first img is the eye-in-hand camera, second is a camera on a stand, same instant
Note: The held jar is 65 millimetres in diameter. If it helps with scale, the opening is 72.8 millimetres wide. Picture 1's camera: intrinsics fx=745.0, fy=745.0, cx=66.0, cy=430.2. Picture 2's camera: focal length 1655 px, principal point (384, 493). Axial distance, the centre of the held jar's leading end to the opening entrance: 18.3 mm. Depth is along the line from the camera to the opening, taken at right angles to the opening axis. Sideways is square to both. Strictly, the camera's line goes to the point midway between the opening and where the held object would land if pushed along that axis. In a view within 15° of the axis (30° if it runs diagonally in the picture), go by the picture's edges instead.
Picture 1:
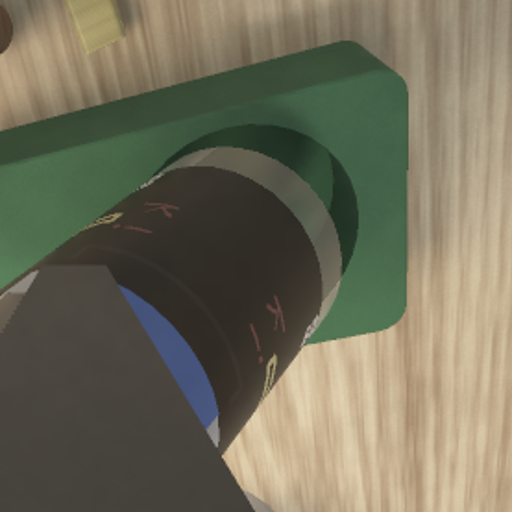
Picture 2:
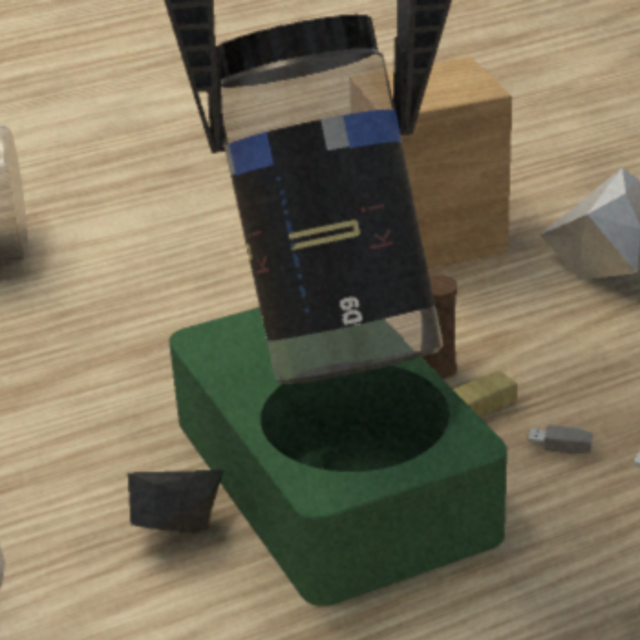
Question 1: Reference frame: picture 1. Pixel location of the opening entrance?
(241, 241)
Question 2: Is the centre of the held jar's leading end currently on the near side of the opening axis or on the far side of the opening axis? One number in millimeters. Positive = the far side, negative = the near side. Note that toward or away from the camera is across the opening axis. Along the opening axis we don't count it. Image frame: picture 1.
-5.3
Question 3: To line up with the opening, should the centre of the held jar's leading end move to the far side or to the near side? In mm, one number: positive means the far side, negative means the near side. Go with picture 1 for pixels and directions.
5.3
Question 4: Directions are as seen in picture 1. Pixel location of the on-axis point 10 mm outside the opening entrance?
(245, 254)
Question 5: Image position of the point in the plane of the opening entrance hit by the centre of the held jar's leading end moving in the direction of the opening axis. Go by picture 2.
(361, 406)
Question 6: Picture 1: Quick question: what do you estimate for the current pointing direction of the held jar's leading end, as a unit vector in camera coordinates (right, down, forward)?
[0.56, -0.57, 0.60]
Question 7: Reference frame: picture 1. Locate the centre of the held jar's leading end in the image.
(234, 254)
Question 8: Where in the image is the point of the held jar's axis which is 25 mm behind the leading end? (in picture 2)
(346, 301)
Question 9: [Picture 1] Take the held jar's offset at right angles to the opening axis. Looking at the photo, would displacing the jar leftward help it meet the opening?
No
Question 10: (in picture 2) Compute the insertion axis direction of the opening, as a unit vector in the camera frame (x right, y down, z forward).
[0.02, 0.79, 0.62]
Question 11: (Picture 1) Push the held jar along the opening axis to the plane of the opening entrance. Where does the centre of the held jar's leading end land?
(227, 230)
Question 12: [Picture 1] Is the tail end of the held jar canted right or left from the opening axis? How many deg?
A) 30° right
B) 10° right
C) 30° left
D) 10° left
C
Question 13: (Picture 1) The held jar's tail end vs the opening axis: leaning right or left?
Left
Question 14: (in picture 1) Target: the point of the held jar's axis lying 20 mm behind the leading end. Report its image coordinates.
(204, 284)
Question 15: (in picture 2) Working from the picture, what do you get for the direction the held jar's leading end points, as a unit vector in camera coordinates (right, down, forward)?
[0.21, 0.97, 0.14]
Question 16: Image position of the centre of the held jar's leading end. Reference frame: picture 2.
(360, 366)
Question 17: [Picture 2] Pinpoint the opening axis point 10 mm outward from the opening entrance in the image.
(354, 393)
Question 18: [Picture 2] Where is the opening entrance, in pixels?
(354, 414)
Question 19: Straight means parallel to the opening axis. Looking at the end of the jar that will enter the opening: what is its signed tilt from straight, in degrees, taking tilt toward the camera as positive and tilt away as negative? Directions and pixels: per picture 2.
30°
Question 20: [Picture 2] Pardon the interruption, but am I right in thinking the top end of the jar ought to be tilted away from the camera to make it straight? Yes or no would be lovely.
No
